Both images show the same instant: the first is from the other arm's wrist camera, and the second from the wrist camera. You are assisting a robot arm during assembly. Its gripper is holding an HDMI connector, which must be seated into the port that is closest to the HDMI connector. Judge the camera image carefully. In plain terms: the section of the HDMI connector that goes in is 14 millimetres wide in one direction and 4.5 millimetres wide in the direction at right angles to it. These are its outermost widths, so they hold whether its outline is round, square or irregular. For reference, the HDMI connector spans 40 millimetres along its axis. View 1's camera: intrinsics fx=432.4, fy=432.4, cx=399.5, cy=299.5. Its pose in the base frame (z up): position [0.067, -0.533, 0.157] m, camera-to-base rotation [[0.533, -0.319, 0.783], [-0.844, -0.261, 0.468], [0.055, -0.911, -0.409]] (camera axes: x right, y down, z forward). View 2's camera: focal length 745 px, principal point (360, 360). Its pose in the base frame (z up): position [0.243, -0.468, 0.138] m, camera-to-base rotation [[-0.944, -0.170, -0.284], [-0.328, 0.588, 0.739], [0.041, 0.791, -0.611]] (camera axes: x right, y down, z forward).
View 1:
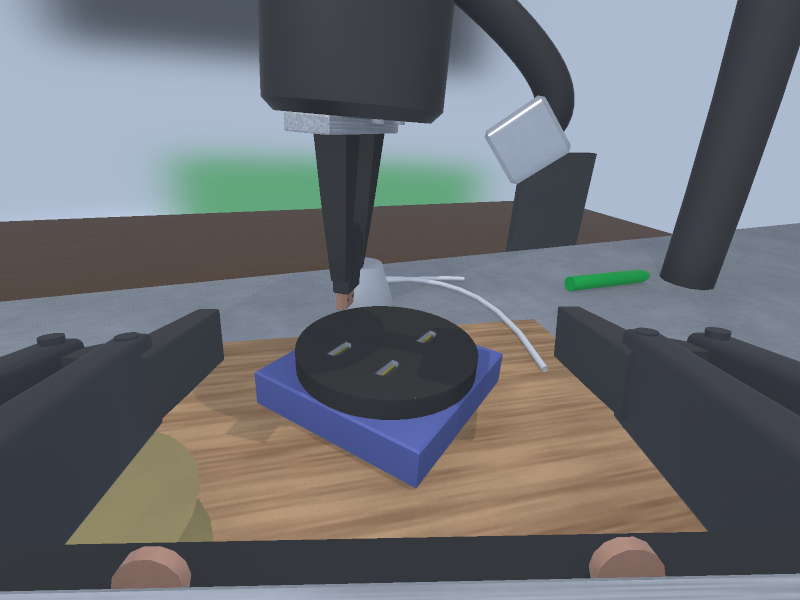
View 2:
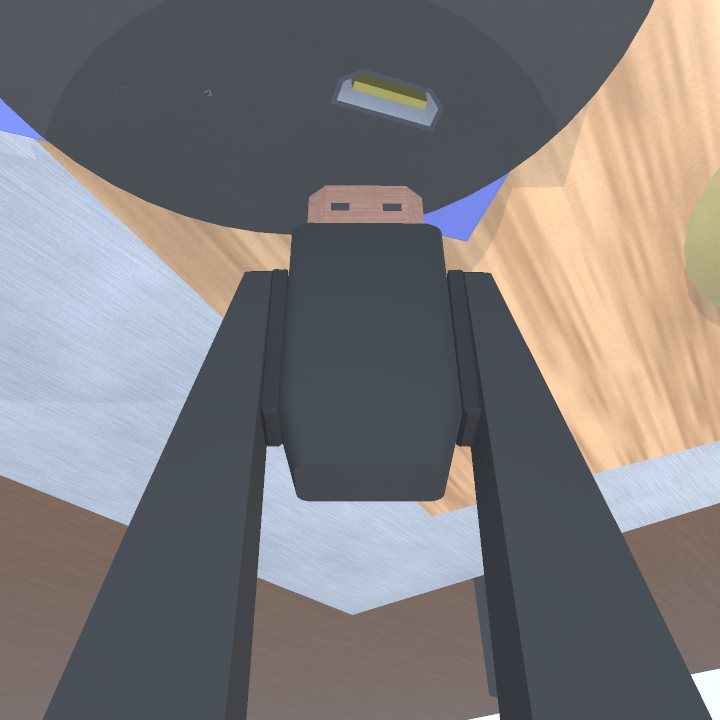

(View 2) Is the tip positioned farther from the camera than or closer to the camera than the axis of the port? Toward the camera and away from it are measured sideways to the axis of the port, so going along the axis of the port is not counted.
closer

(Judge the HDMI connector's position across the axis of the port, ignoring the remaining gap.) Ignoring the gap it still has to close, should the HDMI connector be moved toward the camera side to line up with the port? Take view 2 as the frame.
No

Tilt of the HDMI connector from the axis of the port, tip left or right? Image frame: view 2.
right

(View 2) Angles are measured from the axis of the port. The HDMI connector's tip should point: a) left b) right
a

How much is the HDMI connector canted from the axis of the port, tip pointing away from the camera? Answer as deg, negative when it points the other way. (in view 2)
1

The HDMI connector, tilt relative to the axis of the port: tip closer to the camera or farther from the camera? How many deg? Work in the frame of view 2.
farther, 1 deg

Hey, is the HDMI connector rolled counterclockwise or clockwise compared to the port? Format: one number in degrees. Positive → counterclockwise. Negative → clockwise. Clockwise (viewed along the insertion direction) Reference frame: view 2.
18

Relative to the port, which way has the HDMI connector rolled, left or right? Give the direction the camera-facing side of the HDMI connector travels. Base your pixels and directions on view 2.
left
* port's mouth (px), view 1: (341, 349)
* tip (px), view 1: (345, 305)
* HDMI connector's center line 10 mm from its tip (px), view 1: (346, 286)
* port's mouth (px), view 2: (390, 98)
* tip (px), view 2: (365, 198)
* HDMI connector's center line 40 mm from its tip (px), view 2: (371, 482)
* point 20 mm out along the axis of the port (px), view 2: (400, 188)
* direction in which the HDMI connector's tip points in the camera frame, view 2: [-0.01, -0.78, 0.63]
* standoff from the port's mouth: 22.7 mm
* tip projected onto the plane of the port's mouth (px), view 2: (358, 94)
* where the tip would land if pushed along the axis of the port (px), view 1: (345, 345)
